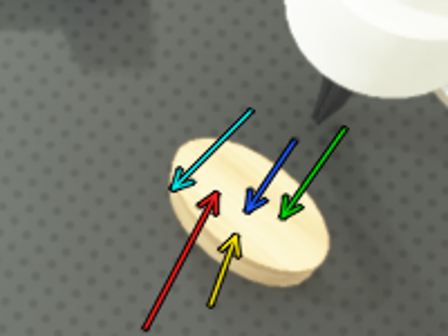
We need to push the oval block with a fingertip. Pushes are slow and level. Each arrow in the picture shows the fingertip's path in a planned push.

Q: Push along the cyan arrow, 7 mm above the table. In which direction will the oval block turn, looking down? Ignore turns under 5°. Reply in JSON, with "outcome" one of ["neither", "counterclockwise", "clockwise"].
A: {"outcome": "counterclockwise"}
